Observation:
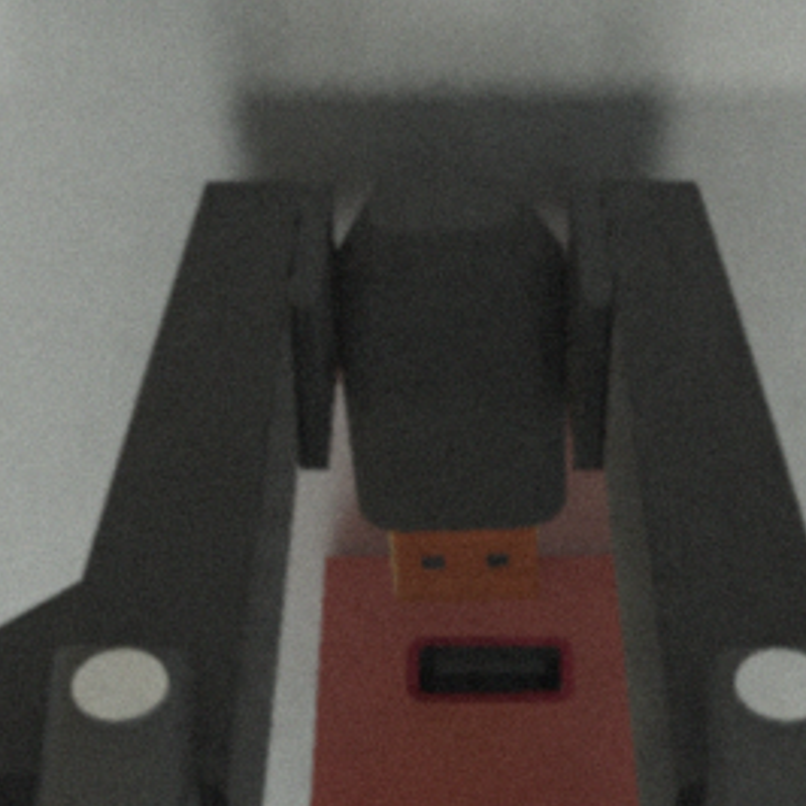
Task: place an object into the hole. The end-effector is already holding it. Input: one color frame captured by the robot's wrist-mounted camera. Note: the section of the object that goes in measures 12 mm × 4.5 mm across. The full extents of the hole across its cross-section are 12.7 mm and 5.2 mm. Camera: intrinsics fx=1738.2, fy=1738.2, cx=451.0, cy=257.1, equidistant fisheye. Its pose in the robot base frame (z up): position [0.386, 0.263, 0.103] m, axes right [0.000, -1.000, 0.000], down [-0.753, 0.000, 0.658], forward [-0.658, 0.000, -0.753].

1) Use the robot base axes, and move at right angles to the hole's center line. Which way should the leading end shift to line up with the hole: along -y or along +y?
-y

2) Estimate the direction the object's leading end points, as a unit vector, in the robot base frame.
[-1.00, -0.05, 0.00]

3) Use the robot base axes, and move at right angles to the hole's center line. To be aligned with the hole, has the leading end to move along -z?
no

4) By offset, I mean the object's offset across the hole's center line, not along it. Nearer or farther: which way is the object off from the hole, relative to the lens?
Farther

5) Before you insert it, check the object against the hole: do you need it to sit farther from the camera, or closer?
Closer

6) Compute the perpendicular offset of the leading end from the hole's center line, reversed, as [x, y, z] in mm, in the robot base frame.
[0.0, -2.0, 2.7]

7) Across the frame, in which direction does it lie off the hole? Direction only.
left

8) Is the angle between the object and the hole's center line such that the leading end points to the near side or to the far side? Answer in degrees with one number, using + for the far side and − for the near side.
0

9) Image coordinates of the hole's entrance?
[490, 669]

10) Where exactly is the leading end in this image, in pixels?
[467, 582]

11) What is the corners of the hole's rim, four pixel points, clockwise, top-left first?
[418, 645], [560, 645], [563, 693], [417, 693]

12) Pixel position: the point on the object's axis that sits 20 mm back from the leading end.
[457, 421]

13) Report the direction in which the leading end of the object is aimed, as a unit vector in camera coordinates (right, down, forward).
[0.05, 0.76, 0.65]

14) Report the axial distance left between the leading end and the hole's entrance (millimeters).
9

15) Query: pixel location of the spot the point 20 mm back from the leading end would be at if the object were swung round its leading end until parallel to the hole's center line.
[469, 421]

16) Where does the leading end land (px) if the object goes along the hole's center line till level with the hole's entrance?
[467, 644]
